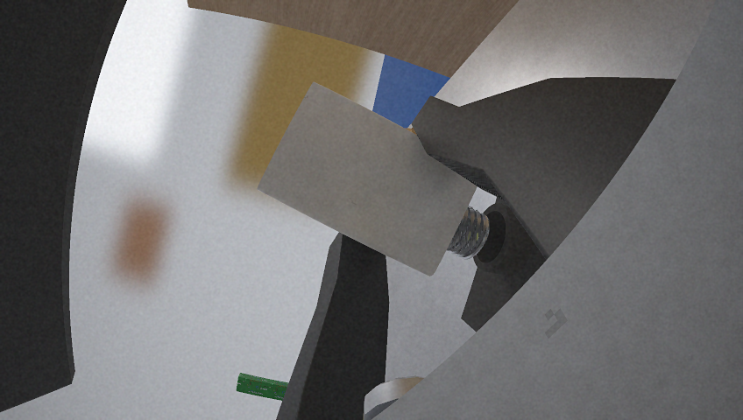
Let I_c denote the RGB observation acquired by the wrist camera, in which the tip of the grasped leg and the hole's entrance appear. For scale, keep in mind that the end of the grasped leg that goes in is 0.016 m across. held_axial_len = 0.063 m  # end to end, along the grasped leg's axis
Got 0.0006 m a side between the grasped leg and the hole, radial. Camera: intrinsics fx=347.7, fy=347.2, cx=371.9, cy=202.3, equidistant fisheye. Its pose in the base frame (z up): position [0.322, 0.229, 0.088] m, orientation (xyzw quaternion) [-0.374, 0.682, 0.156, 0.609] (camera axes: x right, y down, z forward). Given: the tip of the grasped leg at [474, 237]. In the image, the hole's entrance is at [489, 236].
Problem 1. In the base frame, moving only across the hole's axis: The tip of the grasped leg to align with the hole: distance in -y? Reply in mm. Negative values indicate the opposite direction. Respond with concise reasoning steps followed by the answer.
Move down in the image ≈ -1.4 mm, along [-0.70, 0.72, 0.00]
Move away from the camera ≈ 0.9 mm, along [0.72, 0.70, 0.00]
y: -1.4 × 0.72 + 0.9 × 0.7 = -0.4 mm
Answer: 0.4
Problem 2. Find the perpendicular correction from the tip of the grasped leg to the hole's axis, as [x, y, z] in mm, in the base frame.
[1.6, -0.3, 0.0]
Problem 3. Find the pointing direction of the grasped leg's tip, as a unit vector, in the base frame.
[-0.14, 0.16, -0.98]
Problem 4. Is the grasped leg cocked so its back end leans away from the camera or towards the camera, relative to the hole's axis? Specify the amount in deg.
1 degree towards
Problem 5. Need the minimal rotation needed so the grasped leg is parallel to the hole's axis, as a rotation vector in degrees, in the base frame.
[-9, -8, 0]
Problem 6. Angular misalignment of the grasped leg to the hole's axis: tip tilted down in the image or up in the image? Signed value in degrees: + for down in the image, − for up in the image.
12
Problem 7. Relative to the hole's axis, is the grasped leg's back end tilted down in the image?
No
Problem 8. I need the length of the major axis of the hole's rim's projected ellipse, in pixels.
53
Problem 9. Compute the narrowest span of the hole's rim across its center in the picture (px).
28
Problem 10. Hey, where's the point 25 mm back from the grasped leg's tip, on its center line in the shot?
[408, 202]
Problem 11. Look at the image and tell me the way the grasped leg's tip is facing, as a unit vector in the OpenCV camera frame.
[0.87, 0.44, 0.21]
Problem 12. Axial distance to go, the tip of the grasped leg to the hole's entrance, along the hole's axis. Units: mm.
6.0 mm
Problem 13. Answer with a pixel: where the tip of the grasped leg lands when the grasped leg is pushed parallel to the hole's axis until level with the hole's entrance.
[490, 241]
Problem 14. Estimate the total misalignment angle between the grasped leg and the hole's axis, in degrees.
12
